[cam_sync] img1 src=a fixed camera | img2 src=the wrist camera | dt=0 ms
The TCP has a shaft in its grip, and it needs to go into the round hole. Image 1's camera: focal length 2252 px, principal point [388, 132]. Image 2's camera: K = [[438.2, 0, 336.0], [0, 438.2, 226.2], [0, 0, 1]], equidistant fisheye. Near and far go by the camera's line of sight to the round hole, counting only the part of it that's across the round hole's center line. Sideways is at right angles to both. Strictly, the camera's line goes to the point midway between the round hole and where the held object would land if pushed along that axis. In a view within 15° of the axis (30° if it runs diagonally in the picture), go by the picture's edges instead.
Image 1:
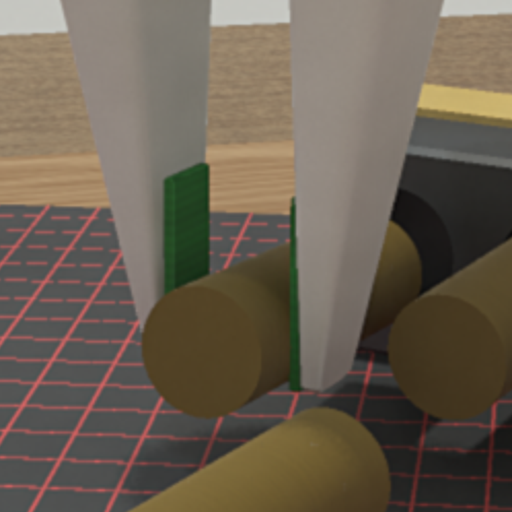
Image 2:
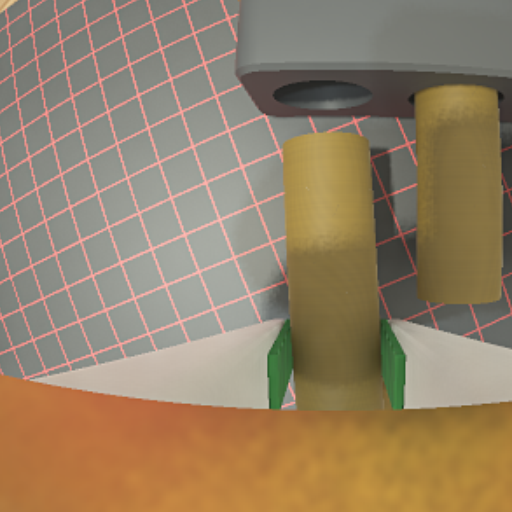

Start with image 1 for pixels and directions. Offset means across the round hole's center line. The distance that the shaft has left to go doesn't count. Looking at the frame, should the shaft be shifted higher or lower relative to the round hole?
Higher
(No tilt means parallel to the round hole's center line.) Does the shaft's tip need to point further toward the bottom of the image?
No
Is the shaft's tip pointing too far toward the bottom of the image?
Yes
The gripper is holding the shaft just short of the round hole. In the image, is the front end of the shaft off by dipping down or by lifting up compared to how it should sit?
down
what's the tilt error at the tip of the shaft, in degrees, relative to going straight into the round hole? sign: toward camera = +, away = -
-5°
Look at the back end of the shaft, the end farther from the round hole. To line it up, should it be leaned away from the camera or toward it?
Away
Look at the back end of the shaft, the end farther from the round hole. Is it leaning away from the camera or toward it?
Toward it
